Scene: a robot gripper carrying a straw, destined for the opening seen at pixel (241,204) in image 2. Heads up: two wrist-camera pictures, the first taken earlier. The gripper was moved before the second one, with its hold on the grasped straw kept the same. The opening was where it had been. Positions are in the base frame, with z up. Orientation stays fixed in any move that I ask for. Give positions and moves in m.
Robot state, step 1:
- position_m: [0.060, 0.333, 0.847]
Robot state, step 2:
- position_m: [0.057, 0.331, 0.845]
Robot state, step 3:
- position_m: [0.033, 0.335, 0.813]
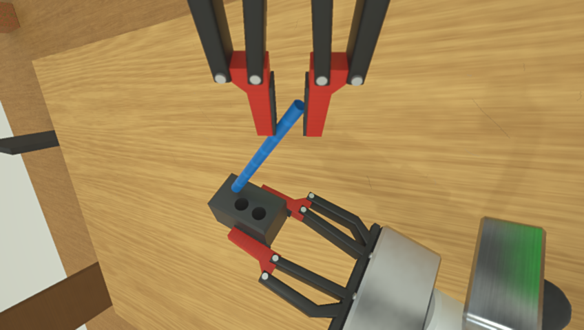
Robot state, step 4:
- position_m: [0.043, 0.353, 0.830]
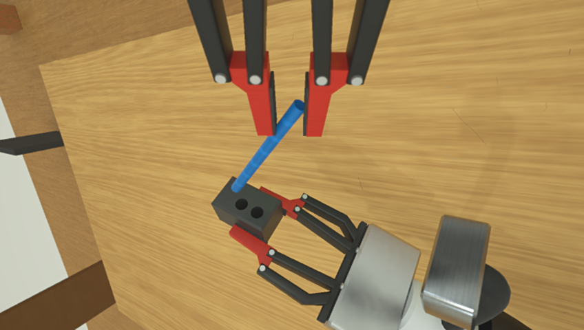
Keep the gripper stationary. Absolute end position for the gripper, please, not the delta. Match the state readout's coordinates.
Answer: [0.043, 0.353, 0.830]

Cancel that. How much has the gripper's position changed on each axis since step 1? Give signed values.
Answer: [-0.017, 0.020, -0.017]

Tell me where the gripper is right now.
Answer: [0.043, 0.353, 0.830]
